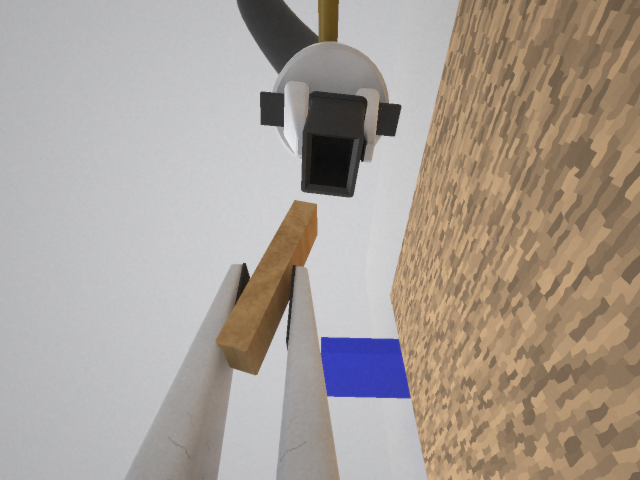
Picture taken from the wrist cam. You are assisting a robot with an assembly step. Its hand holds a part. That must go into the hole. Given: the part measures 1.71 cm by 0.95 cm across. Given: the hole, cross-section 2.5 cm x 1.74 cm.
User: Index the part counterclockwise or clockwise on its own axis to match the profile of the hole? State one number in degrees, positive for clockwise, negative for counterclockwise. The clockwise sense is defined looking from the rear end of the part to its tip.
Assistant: +5

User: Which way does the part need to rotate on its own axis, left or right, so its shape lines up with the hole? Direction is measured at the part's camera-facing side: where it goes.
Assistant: Right

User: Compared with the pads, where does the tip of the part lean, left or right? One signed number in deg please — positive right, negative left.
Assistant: +15

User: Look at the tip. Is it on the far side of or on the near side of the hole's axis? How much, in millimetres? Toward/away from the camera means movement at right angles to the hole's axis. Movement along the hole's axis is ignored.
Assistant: Far side, 13.3 mm

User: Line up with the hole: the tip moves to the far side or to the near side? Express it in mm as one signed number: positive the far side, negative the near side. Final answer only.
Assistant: -13.3

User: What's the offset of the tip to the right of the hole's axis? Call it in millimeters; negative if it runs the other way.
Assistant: -6.3

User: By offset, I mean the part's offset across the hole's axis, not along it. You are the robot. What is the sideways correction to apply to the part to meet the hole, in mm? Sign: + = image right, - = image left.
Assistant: +6.3 mm

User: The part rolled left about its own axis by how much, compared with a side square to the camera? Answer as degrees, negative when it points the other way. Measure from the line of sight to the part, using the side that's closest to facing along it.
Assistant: +22

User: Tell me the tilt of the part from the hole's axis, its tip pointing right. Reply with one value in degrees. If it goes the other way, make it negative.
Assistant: +11

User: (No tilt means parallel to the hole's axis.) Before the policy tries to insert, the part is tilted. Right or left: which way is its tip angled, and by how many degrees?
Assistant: Right, 11 degrees

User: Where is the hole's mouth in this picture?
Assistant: (330, 165)

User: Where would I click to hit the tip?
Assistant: (306, 217)

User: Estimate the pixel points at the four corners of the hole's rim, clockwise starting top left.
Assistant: (311, 137), (354, 142), (346, 190), (309, 186)

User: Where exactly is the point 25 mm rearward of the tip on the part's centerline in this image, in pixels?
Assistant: (285, 260)

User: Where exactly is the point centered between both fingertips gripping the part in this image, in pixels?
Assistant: (270, 270)

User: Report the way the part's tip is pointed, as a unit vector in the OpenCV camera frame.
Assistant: [0.29, -0.69, 0.67]

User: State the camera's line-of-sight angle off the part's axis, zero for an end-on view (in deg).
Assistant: 45 degrees

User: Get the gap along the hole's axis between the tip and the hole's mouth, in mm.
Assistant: 20.8 mm

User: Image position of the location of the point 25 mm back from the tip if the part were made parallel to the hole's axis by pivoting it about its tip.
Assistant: (298, 262)

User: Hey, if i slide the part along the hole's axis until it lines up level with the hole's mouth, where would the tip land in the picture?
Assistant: (312, 187)
